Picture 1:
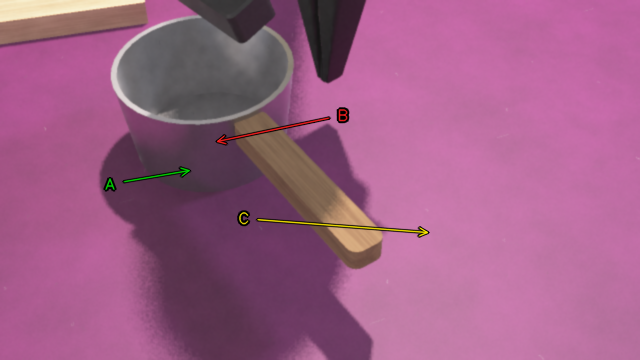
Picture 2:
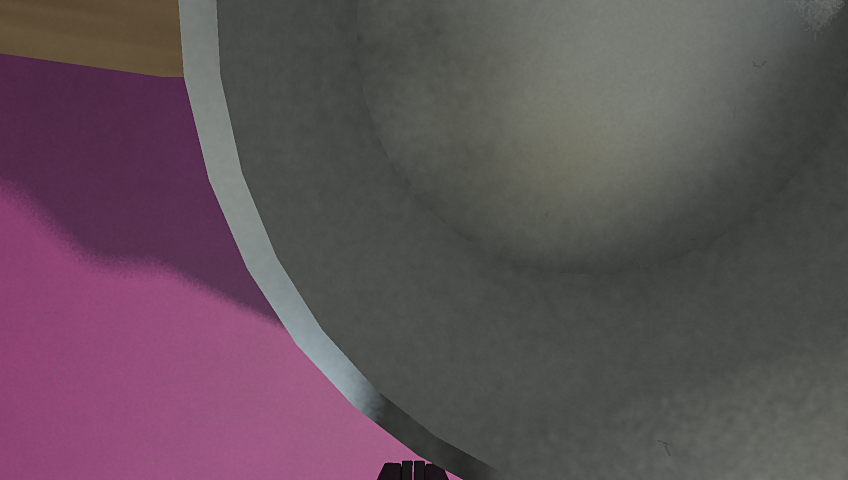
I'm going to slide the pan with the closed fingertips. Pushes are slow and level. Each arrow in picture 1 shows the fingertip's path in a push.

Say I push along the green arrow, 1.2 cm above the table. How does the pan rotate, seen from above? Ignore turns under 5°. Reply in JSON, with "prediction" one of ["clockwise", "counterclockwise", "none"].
{"prediction": "counterclockwise"}
